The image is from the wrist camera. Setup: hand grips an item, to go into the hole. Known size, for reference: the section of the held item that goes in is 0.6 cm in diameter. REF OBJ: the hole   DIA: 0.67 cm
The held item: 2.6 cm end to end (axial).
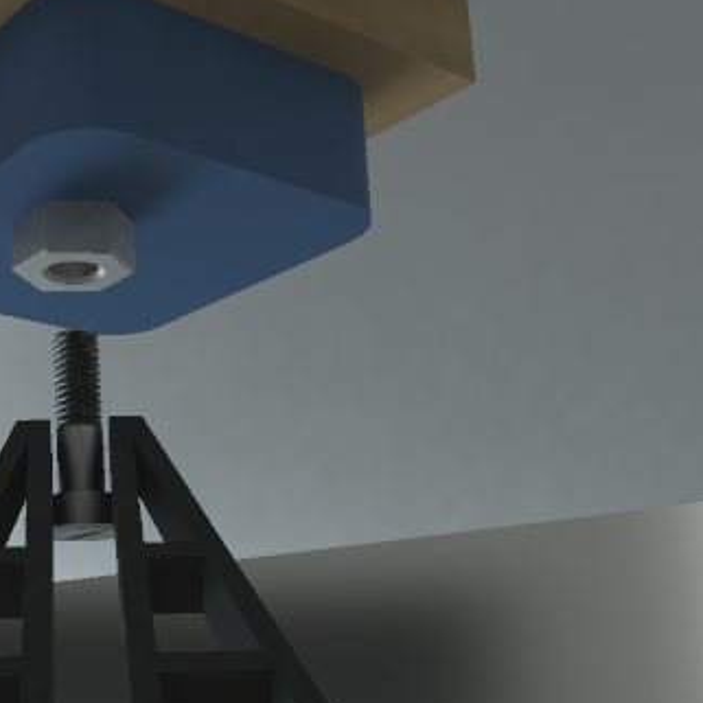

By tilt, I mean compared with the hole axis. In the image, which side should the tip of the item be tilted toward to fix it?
Right
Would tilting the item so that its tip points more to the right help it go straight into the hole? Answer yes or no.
yes
